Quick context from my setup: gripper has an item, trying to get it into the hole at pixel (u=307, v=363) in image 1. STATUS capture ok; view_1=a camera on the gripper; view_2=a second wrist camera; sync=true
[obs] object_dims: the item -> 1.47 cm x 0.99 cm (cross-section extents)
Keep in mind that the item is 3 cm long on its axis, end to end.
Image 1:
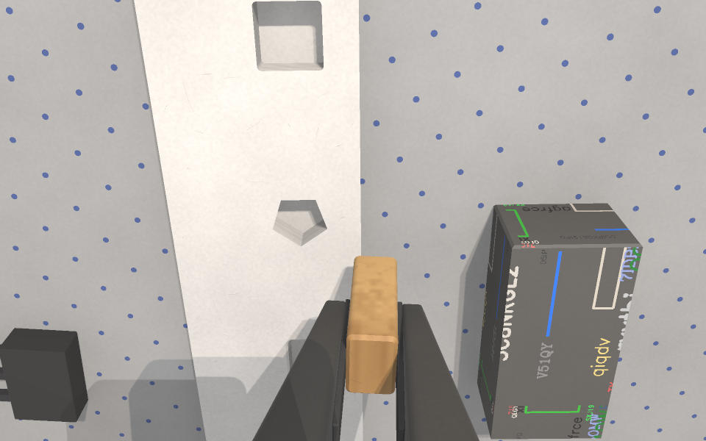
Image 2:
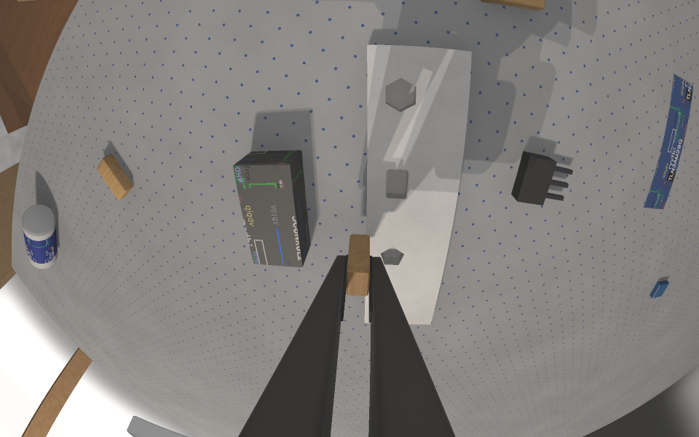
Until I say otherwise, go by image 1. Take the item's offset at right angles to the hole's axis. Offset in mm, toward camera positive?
31.8 mm

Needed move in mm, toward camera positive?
-31.8 mm

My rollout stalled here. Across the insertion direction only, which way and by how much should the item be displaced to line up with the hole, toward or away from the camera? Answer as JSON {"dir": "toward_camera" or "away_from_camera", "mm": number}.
{"dir": "away_from_camera", "mm": 31.8}

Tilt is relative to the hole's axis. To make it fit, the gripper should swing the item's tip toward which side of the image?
Left

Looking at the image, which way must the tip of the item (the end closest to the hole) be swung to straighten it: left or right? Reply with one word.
left

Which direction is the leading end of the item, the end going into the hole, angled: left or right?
right

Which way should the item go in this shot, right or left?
It should go left.
